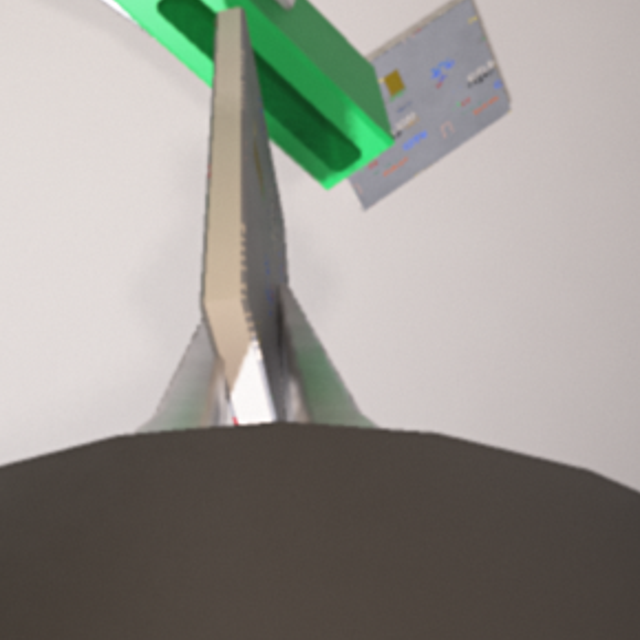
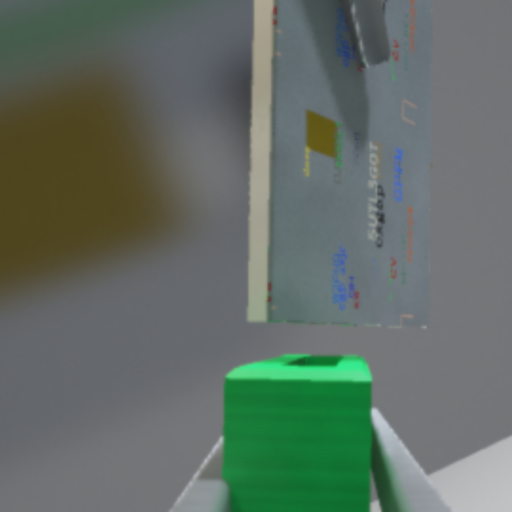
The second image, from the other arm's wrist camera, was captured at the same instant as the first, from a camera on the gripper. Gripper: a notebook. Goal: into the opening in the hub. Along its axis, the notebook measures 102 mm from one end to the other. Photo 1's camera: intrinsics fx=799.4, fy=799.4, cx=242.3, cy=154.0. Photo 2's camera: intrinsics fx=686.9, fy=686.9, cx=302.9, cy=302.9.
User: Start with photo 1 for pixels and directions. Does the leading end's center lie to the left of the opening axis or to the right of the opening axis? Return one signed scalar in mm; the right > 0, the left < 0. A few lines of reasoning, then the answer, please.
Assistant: Leading end at (253, 127), opening at (265, 85)
Gap along the axis ≈ 9.3 mm
Pushed straight in, it lands at (253, 110)
Its miss has a component of 13.4 px to the left
Scale that way ≈ 3.45 px/mm
Offset = 13.4 / 3.45 = 3.9 mm
=> -3.9
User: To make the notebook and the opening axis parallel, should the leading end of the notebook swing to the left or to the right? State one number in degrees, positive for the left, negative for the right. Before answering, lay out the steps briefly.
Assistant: Leading end at (253, 127)
50 mm back along its center line: (256, 247)
If it were straight, that would be at (256, 247)
The difference has a component of 0.0 px to the right
At about 4.29 px/mm, that's 0.0 / 4.29 = 0.0 mm
Its tail end leans asin(0.0 / 50) = 0° that way
=> 0
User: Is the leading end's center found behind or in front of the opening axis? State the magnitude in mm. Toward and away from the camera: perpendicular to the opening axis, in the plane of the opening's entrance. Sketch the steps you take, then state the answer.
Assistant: Photo 1: leading end at (253, 127), opening at (265, 85)
Photo 2: leading end at (351, 324), opening at (318, 359)
Let g be the gap along the axis, d the offset away from photo 1's camera, and s the offset to the right in photo 1
s ≈ -3.9 mm
In photo 1 it looks 11.7 mm out along the axis: 0.51 g + 0.86 d + 0.01 s = 11.7
In photo 2 it looks 9.4 mm out along the axis: 1.0 g + 0.03 d + 0.03 s = 9.4
Solving: g = 9.3 mm, d = 8.2 mm
=> behind, 8.2 mm
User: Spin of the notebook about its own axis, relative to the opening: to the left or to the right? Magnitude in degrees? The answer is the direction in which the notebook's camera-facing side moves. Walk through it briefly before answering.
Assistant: Across its leading end, its midline runs from (240, 129) to (266, 125)
Matched to the opening, that would run from (243, 135) to (263, 120)
So it's rolled about 34° to the right
=> right, 34°
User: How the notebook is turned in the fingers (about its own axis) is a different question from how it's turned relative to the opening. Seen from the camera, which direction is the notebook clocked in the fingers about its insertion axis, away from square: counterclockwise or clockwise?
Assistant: counterclockwise
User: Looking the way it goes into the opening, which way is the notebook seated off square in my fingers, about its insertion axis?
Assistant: Counterclockwise
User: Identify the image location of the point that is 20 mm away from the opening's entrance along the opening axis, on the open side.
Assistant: (267, 124)
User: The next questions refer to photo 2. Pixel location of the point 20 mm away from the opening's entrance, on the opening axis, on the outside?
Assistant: (320, 283)
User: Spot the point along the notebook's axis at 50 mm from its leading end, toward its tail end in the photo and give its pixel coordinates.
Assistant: (354, 138)
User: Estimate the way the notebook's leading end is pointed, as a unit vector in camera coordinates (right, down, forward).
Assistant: [-0.02, 1.00, -0.05]
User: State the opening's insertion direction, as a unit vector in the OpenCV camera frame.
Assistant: [-0.02, 1.00, -0.05]
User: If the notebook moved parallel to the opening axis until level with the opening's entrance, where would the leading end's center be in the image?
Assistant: (350, 360)
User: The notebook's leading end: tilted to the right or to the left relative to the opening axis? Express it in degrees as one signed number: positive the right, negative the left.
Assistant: 0
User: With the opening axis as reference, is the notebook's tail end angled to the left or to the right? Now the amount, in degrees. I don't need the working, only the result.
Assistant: 0°
